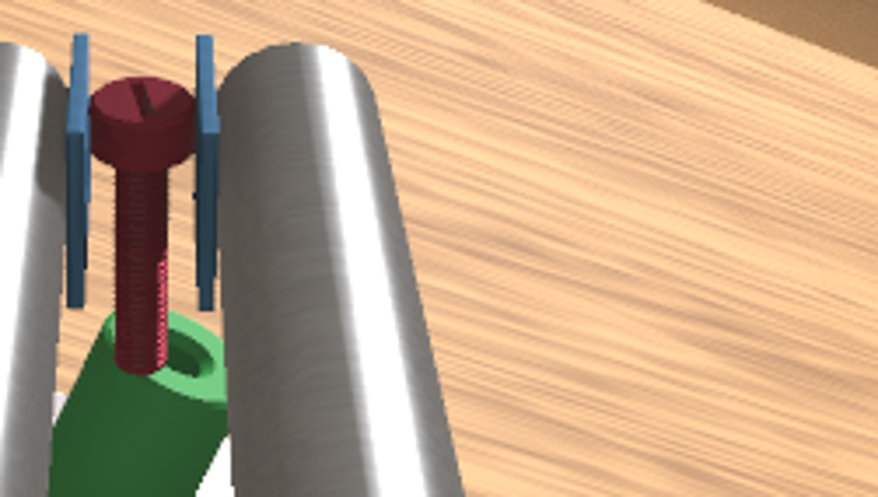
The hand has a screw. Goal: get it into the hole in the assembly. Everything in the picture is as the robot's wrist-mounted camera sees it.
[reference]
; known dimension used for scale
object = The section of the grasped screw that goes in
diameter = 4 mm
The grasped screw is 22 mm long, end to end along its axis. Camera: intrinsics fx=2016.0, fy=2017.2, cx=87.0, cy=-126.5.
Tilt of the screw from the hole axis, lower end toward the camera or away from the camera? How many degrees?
Away, 10 deg

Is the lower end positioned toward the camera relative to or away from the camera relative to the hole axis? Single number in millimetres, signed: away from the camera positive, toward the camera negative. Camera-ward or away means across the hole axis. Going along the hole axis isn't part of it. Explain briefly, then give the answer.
Lower end at x=140, y=361, hole at x=179, y=351
Gap along the axis ≈ 0.8 mm
Pushed straight in, it lands at x=136, y=370
Its miss has a component of 36.5 px toward the camera
Scale that way ≈ 6.48 px/mm
Offset = 36.5 / 6.48 = 5.6 mm
=> -5.6

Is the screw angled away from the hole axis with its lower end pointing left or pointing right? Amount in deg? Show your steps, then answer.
Lower end at x=140, y=361
20 mm back along its center line: x=142, y=119
If it were straight, that would be at x=254, y=134
The difference has a component of 105.8 px left
At about 14.31 px/mm, that's 105.8 / 14.31 = 7.4 mm
Its top leans asin(7.4 / 20) = 22° that way, so its lower end points right
=> Right, 22 deg
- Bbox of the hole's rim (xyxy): [152, 333, 205, 370]
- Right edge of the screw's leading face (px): x=166, y=366
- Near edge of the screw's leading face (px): x=134, y=376
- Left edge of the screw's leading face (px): x=114, y=356
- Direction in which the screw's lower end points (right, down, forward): [0.00, 0.93, 0.36]
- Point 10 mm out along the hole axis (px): x=233, y=244
